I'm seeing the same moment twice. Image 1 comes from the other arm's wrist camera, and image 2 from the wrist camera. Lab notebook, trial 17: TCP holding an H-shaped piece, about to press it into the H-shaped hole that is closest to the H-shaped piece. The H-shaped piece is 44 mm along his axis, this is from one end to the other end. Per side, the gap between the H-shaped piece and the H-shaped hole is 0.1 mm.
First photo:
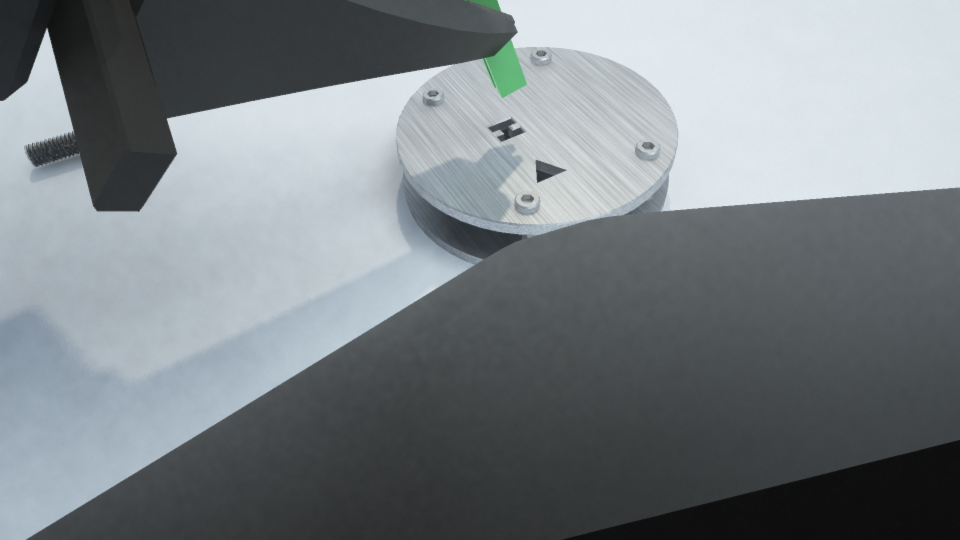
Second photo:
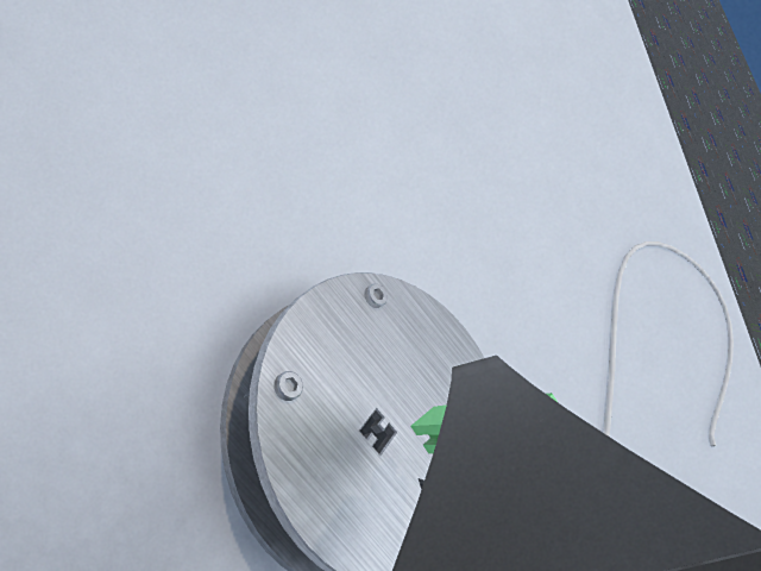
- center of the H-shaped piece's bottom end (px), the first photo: (509, 84)
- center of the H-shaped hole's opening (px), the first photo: (506, 128)
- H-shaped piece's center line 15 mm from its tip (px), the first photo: (492, 41)
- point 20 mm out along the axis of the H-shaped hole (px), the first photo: (504, 70)
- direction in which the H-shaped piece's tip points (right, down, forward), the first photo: [0.32, 0.52, 0.79]
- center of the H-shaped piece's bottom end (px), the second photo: (430, 429)
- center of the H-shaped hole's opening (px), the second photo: (378, 431)
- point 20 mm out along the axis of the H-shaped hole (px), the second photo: (428, 415)
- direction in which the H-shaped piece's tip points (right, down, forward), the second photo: [-0.39, 0.24, 0.89]
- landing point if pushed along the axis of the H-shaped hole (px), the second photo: (385, 443)
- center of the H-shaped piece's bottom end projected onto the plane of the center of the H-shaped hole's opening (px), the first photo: (510, 135)
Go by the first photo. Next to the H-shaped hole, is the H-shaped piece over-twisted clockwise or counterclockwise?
clockwise
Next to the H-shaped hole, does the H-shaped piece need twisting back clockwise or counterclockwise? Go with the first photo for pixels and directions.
counterclockwise
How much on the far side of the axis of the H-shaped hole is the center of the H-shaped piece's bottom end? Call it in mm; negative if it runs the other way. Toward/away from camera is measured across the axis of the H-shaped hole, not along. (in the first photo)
-3.3
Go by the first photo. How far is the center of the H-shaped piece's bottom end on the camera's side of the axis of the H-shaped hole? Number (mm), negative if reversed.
+3.3
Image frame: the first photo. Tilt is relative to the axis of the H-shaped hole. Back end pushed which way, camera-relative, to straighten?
Away from the camera.
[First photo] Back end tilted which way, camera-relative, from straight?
Toward the camera.
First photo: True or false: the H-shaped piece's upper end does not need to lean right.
false
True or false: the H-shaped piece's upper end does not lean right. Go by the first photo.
true
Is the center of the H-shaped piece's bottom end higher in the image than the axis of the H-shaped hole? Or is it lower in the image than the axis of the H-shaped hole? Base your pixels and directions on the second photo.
lower
